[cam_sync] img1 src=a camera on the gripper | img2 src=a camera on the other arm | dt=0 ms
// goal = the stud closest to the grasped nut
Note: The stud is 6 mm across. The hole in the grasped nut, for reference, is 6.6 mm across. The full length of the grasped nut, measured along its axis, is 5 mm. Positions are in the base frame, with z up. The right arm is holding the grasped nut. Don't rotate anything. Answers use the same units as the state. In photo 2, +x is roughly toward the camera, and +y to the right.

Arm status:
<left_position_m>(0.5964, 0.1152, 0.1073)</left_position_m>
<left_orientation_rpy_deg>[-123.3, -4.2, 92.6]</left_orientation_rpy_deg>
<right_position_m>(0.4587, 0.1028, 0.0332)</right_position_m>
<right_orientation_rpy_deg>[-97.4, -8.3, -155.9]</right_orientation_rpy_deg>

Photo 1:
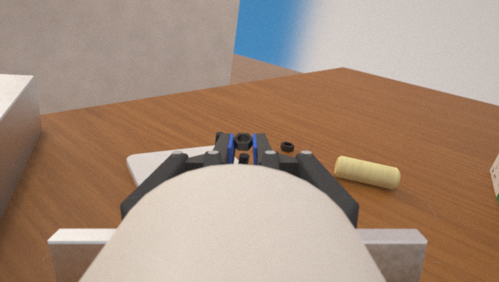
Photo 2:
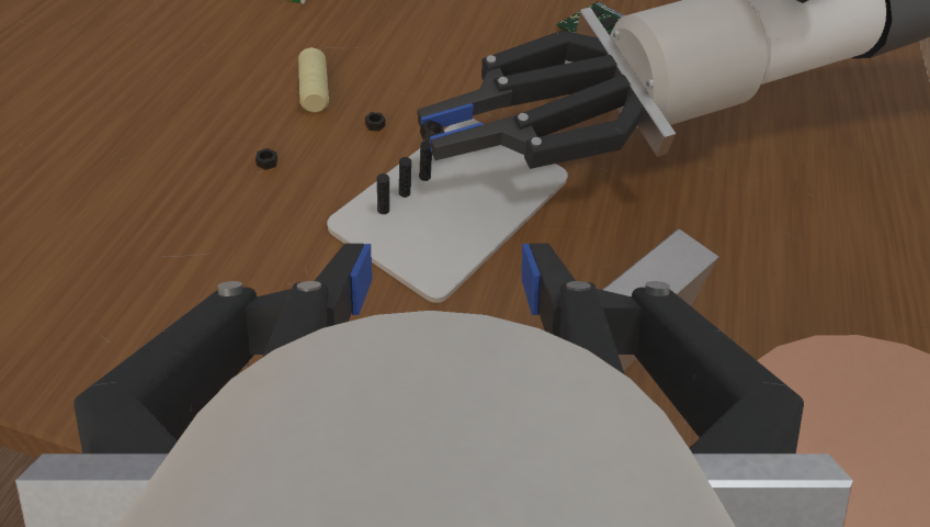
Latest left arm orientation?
[-123.3, -4.2, 92.6]

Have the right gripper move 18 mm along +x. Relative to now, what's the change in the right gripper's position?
(0.0180, 0.0000, 0.0000)

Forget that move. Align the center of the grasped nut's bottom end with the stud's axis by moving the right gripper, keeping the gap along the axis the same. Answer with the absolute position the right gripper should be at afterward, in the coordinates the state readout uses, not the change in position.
(0.4576, 0.1013, 0.0332)
